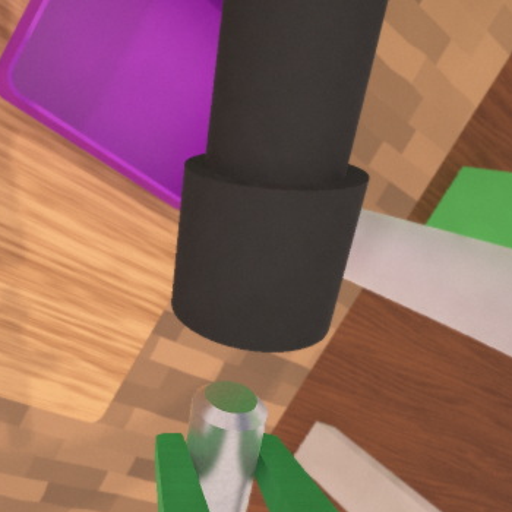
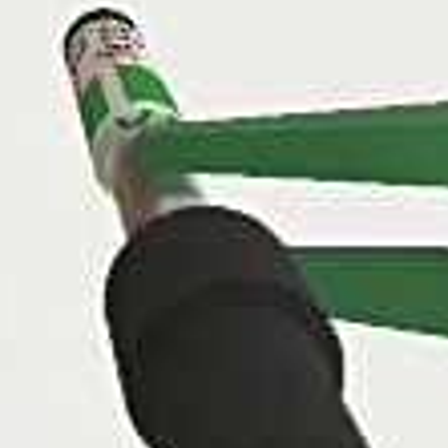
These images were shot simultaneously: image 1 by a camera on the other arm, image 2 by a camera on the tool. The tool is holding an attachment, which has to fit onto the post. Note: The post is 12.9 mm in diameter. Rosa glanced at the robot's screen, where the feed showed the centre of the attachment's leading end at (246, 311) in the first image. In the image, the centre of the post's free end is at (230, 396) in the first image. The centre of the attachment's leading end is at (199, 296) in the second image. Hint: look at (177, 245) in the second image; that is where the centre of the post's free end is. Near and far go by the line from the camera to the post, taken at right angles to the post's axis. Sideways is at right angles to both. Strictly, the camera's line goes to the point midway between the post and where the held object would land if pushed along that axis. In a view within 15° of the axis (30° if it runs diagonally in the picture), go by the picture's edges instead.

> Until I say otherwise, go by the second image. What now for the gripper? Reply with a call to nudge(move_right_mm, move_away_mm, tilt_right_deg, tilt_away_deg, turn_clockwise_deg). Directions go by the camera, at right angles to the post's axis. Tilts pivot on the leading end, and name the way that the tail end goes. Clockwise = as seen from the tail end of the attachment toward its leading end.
nudge(-0.3, -0.1, 0, 0, 0)
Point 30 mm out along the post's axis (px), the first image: (258, 235)
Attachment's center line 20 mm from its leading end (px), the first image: (268, 187)
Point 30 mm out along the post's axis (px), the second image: (213, 340)
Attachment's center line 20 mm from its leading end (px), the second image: (229, 369)
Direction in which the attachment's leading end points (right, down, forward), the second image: [-0.01, -0.38, 0.92]
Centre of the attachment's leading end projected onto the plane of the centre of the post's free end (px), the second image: (180, 245)
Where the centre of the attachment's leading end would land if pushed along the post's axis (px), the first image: (231, 397)
